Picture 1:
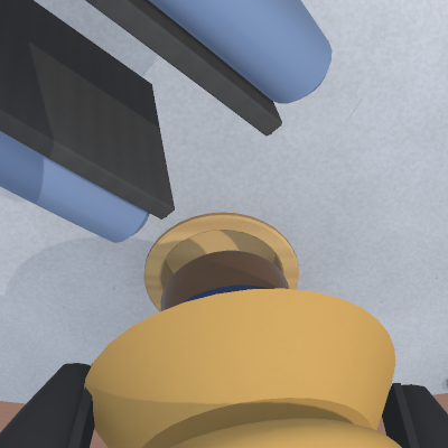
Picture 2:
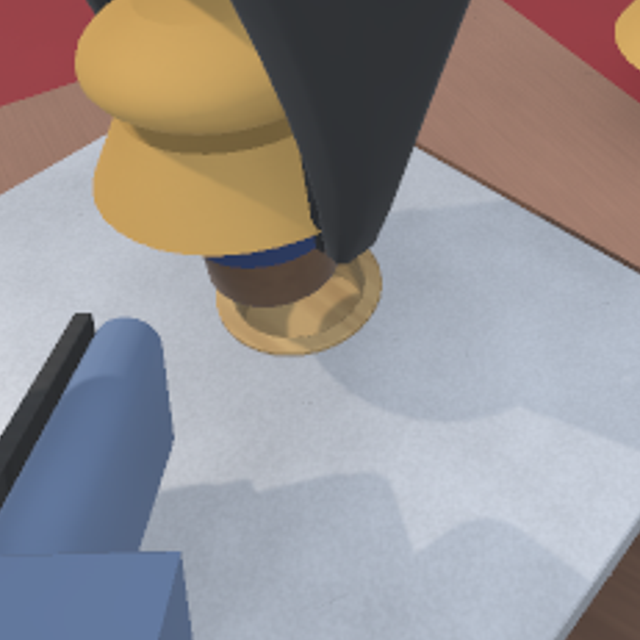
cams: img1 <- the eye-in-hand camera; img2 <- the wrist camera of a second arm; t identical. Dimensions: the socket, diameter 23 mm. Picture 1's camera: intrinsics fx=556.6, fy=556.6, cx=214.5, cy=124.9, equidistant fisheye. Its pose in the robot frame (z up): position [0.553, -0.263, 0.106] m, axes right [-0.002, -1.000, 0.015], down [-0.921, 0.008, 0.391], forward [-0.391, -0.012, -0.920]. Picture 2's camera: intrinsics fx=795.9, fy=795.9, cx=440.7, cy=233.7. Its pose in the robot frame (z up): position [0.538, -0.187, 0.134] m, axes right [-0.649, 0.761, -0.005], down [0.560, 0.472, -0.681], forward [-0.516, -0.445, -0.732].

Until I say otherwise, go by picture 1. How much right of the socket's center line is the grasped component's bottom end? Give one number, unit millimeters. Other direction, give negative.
0

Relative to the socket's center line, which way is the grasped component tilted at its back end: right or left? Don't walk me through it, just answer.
Right

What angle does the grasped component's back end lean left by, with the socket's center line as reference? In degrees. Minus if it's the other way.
-5.2

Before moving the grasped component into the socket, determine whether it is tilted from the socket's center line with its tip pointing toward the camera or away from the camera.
Toward

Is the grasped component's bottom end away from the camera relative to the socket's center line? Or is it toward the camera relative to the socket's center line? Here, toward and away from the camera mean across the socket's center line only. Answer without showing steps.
Toward

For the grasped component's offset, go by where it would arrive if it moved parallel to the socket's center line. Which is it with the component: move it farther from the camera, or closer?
Move it farther from the camera, 3 mm.
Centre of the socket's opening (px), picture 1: (221, 281)
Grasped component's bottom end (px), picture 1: (224, 297)
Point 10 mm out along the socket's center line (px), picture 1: (223, 316)
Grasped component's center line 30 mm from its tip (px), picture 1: (251, 444)
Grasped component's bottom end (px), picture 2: (276, 262)
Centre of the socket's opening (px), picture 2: (299, 283)
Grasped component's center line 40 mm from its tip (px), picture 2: (223, 47)
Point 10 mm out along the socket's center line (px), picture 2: (291, 246)
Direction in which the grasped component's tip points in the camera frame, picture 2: [0.04, 0.75, 0.66]
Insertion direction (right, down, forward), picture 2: [0.01, 0.68, 0.73]
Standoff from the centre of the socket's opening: 9 mm
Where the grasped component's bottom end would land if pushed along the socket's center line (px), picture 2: (284, 294)
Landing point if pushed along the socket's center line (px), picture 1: (223, 267)

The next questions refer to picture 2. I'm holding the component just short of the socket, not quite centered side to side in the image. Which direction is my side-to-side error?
Leftward.

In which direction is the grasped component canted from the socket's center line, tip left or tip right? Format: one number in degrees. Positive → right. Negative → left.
0.3
